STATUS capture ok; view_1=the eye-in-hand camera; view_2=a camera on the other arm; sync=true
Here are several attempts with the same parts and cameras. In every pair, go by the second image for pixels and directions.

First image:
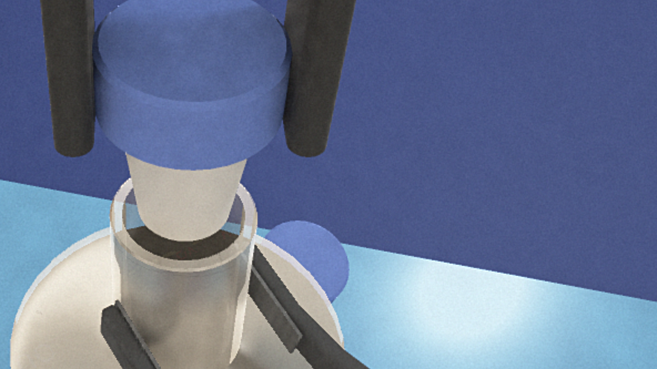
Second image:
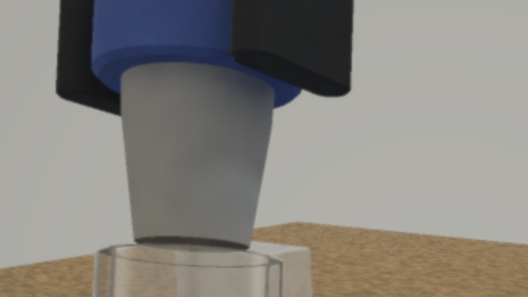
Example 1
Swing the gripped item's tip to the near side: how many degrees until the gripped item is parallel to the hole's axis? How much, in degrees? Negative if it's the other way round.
0.0
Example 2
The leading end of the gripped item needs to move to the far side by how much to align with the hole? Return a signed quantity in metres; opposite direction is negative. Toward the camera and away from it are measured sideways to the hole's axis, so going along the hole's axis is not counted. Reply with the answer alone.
0.0000
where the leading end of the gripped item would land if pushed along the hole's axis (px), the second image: [192, 256]
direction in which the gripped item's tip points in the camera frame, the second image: [-0.03, 1.00, -0.05]

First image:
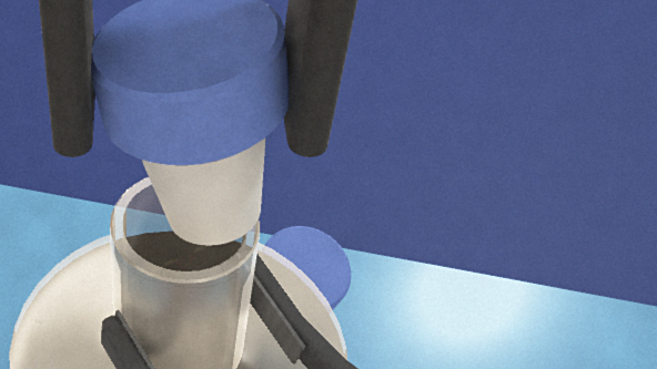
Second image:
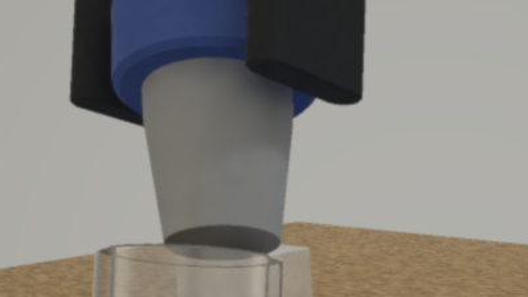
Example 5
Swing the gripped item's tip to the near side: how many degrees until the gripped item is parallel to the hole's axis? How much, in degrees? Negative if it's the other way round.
-10.6
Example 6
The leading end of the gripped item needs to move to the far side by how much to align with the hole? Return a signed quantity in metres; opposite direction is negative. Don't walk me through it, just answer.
0.0032
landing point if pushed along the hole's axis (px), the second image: [222, 255]
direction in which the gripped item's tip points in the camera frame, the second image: [0.08, 0.97, -0.21]

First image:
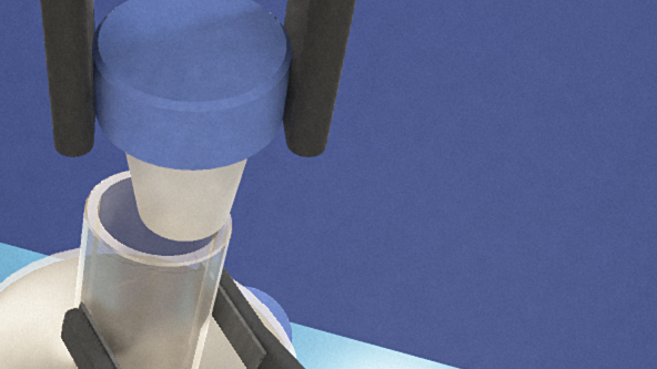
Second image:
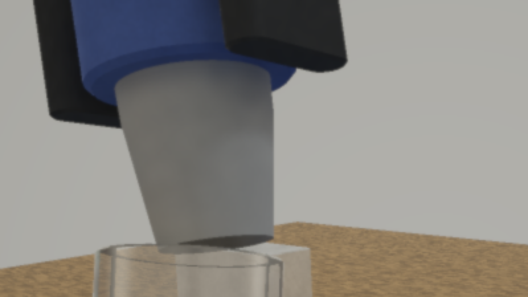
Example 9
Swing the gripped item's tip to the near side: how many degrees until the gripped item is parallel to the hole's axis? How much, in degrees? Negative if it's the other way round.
0.3
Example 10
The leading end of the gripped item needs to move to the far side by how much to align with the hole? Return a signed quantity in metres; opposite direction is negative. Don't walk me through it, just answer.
0.0028
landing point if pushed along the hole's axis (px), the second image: [216, 255]
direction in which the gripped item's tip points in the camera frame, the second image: [0.14, 0.99, 0.00]
